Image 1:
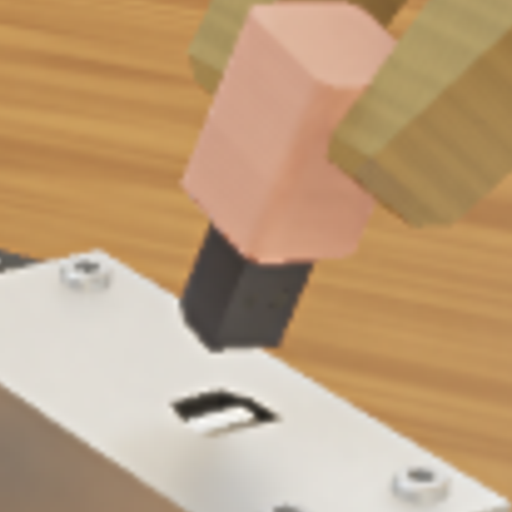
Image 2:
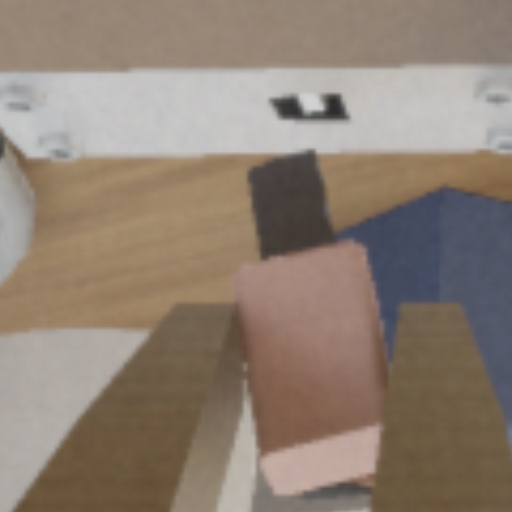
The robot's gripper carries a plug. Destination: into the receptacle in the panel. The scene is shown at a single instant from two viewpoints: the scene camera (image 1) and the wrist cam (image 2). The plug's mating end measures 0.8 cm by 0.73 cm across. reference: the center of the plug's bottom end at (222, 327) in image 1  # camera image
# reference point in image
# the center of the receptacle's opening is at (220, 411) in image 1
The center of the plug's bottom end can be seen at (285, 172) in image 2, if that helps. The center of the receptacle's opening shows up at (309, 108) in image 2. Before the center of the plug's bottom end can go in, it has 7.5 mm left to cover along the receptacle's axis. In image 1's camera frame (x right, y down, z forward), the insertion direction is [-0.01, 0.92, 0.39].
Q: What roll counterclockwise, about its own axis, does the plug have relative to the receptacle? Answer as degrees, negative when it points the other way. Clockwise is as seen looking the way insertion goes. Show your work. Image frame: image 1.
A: Across its tip, its midline runs from (201, 303) to (243, 351)
Matched to the receptacle, that would run from (200, 304) to (245, 351)
So it's rolled about 2° clockwise
Final answer: -2
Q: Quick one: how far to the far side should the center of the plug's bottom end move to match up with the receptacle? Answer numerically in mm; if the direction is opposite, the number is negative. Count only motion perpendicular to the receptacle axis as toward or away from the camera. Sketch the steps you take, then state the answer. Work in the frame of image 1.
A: Image 1: tip at (222, 327), receptacle at (220, 411)
Image 2: tip at (285, 172), receptacle at (309, 108)
Let g be the gap along the axis, d the offset away from image 1's camera, and s the offset to the right in image 1
s ≈ -0.4 mm
In image 1 it looks 7.6 mm out along the axis: 0.9 g + 0.44 d = 7.6
In image 2 it looks -2.0 mm across the axis (right is positive): -0.88 d + 0.47 s = -2.0
Solving: g = 7.4 mm, d = 2.1 mm
Final answer: -2.1
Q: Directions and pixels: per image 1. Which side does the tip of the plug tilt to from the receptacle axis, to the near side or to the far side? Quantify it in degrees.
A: far side, 7°
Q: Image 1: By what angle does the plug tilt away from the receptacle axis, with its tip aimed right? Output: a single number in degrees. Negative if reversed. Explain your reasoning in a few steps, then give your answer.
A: Tip at (222, 327)
30 mm back along its center line: (335, 53)
If it were straight, that would be at (246, 20)
The difference has a component of 91.1 px right
At about 11.57 px/mm, that's 91.1 / 11.57 = 7.9 mm
Its rear end leans asin(7.9 / 30) = 15° that way, so its tip points left
Final answer: -15
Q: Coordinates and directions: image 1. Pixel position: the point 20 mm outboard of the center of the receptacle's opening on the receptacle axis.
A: (236, 211)
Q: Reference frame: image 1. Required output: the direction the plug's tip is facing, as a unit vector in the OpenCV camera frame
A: [-0.25, 0.82, 0.52]
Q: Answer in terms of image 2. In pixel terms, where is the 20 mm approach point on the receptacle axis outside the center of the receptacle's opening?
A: (295, 293)
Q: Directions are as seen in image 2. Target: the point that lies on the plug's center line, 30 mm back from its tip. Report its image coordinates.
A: (333, 450)
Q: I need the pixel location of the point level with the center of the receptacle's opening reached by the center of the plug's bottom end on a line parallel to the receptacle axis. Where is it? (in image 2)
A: (290, 105)
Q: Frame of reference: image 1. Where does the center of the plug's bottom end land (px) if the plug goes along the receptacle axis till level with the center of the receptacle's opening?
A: (216, 401)
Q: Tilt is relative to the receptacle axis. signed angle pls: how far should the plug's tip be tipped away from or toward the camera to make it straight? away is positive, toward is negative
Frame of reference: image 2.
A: -11°
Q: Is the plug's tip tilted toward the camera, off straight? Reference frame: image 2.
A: No.
